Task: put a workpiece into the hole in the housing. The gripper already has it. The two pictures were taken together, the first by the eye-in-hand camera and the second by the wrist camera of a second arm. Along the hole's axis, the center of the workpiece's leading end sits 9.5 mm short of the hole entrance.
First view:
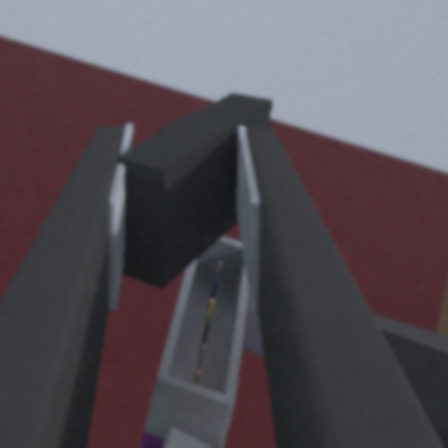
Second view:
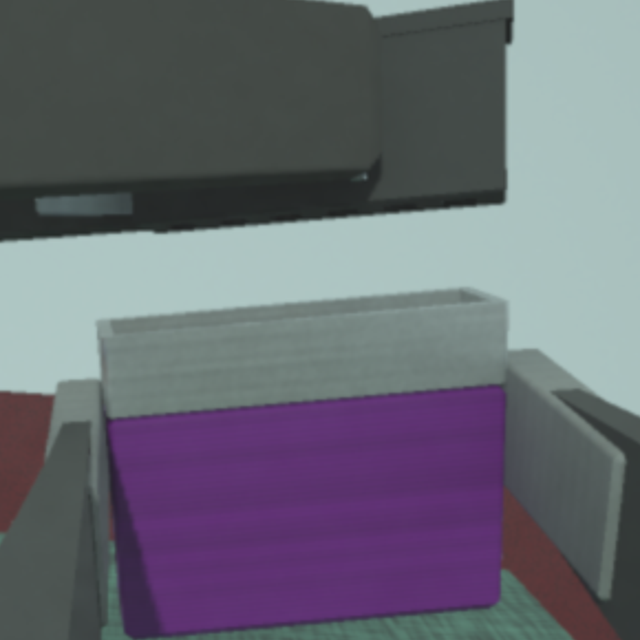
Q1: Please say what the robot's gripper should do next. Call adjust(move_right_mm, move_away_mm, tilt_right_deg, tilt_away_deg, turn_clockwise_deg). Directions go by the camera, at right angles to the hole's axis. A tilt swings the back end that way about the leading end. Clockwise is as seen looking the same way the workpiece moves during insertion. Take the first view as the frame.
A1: adjust(4.9, -3.5, 14, -3, -22)

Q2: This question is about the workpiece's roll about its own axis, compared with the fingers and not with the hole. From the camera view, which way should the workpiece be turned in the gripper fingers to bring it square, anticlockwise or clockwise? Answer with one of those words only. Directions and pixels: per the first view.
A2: anticlockwise

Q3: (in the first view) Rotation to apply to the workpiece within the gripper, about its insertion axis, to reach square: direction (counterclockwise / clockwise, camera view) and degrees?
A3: counterclockwise, 30°
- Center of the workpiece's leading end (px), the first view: [201, 232]
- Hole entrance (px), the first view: [212, 303]
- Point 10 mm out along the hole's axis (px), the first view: [226, 249]
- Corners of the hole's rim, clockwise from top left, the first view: [203, 234], [246, 248], [225, 395], [168, 375]
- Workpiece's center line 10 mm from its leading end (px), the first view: [202, 175]
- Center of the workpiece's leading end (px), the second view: [314, 215]
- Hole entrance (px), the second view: [293, 311]
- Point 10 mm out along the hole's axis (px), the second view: [291, 216]
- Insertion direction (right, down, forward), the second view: [0.08, 0.96, 0.28]
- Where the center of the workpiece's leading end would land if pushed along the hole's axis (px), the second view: [316, 301]
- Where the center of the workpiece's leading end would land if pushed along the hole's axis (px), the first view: [189, 281]
